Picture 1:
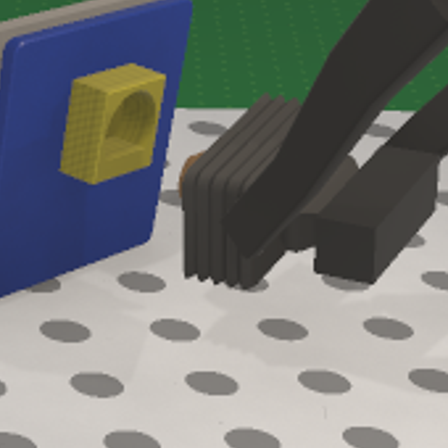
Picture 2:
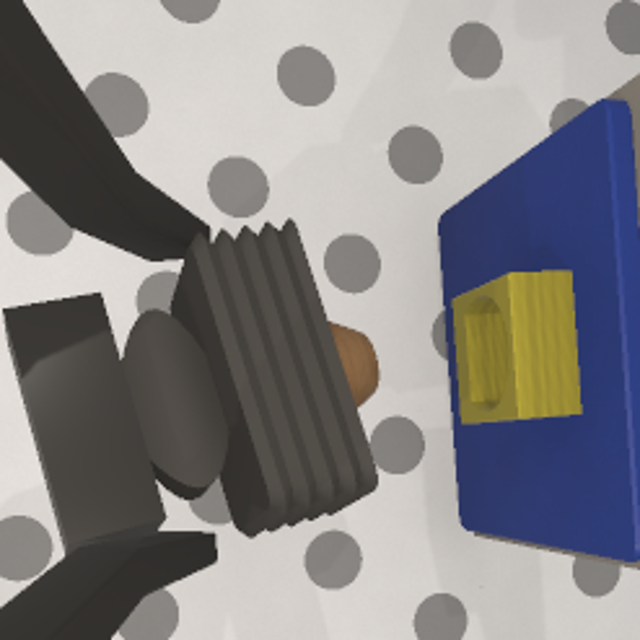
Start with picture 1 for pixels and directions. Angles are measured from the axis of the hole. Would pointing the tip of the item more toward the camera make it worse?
Yes
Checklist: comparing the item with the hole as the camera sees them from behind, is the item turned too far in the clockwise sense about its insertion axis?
No
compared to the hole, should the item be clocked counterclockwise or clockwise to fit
clockwise
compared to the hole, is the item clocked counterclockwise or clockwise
counterclockwise
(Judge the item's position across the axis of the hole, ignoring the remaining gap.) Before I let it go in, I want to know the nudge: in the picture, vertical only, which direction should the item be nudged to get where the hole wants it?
Up
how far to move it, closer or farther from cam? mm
closer, 2.7 mm
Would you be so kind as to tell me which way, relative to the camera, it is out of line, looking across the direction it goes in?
Away from the camera
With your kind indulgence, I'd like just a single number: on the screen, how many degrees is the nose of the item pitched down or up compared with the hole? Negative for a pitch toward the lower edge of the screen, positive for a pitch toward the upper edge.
-9.4°
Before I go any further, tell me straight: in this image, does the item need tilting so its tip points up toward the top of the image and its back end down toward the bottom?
Yes
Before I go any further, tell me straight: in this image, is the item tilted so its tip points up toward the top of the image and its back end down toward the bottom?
No
